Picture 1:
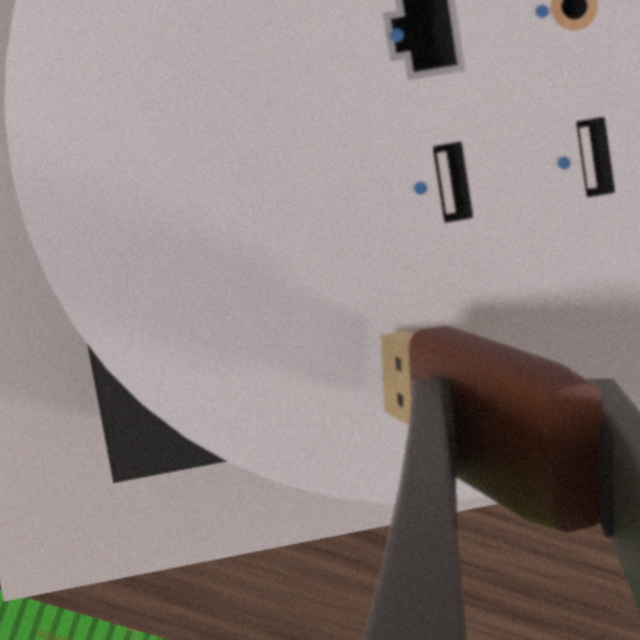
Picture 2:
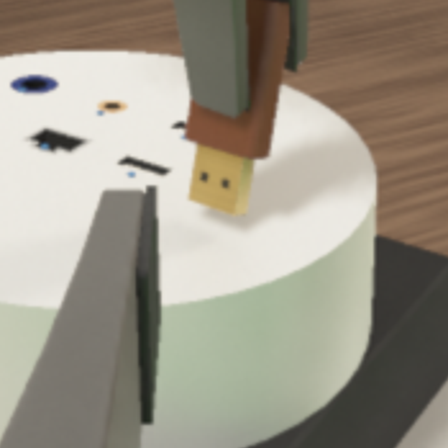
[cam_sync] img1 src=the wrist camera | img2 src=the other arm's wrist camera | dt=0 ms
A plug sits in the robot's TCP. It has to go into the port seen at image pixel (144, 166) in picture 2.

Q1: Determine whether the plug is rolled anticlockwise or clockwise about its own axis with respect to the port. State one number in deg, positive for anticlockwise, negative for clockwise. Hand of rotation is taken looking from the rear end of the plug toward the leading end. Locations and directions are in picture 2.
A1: -7

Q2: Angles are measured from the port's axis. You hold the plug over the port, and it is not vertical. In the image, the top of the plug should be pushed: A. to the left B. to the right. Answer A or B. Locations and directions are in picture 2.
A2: A

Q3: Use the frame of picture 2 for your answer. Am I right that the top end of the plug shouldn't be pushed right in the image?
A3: Yes

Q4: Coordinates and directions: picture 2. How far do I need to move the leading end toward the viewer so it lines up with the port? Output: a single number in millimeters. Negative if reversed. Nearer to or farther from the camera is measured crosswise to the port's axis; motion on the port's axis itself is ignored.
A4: -26

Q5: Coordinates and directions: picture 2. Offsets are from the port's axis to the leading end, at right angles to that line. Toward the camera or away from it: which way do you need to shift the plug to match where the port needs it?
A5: Away

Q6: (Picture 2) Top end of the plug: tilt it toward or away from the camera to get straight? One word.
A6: toward

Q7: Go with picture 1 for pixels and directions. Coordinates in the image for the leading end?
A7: (394, 371)

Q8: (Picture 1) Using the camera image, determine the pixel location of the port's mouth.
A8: (453, 182)

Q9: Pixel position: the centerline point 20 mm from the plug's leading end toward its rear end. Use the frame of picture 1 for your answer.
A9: (465, 404)

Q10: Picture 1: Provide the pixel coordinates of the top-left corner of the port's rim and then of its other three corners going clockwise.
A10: (431, 146), (462, 140), (473, 218), (444, 223)

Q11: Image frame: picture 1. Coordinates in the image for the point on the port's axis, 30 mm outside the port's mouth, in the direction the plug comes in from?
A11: (508, 208)

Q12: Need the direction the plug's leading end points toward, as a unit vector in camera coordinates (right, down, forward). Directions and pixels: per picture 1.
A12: [-0.38, 0.00, 0.93]

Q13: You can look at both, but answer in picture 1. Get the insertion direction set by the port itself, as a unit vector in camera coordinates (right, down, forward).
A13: [-0.07, -0.07, 0.99]

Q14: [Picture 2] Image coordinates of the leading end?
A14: (216, 207)

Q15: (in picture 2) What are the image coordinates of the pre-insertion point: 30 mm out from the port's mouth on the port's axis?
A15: (144, 39)

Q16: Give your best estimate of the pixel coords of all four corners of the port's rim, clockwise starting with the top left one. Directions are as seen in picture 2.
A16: (115, 163), (127, 155), (173, 169), (162, 177)

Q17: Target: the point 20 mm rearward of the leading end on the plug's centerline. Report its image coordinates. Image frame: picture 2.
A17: (232, 110)

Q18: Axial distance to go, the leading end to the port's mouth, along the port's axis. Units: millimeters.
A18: 4 mm

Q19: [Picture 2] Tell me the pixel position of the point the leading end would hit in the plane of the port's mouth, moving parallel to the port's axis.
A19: (216, 225)

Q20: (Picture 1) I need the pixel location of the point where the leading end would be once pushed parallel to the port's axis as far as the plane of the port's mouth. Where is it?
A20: (390, 363)

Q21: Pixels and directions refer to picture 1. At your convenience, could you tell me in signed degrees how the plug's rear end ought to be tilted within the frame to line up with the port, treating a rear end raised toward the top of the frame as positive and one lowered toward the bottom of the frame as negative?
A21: -4°

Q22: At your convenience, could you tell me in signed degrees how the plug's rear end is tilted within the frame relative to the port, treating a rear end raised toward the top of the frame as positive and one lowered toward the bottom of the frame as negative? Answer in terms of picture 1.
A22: +4°
